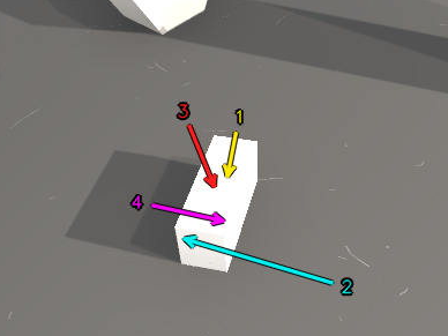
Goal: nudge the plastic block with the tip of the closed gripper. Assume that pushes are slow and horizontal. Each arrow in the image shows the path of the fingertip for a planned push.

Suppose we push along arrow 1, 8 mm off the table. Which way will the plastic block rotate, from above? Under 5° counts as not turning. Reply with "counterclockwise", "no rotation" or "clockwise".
no rotation
